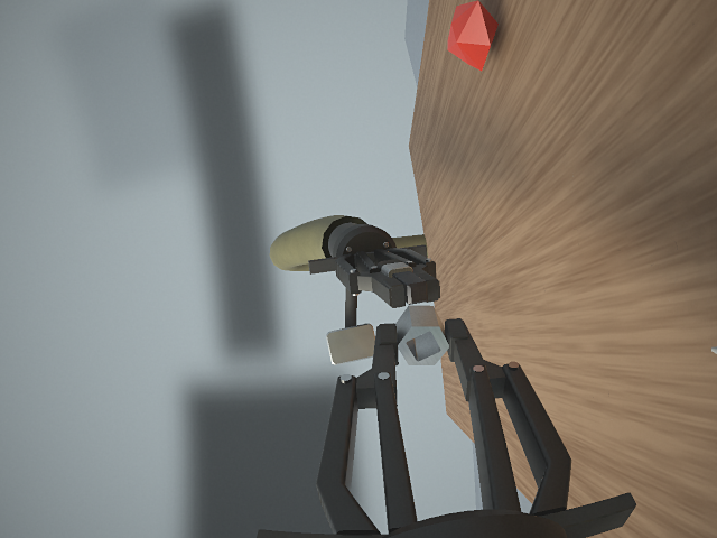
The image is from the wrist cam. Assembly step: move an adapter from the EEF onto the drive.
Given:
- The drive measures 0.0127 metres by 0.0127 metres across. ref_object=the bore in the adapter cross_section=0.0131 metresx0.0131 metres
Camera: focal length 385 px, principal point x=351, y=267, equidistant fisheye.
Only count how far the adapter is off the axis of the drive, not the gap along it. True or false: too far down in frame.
True

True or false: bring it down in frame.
False

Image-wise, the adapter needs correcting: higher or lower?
Higher

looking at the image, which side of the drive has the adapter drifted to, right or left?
left

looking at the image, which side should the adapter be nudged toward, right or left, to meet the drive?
right

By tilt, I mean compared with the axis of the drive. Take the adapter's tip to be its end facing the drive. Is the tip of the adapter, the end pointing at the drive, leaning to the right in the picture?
Yes

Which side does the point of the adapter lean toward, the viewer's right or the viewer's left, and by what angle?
The viewer's right, 14°

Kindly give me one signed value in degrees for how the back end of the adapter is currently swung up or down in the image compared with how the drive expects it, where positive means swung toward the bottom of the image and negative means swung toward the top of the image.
+9°

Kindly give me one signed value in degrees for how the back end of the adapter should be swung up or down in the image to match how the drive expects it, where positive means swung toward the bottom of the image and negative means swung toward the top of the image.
-9°

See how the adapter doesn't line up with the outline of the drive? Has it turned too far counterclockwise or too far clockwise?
counterclockwise

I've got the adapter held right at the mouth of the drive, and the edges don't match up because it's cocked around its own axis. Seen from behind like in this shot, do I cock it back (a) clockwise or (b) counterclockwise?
a

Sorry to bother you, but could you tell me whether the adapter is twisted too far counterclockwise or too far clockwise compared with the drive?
Counterclockwise
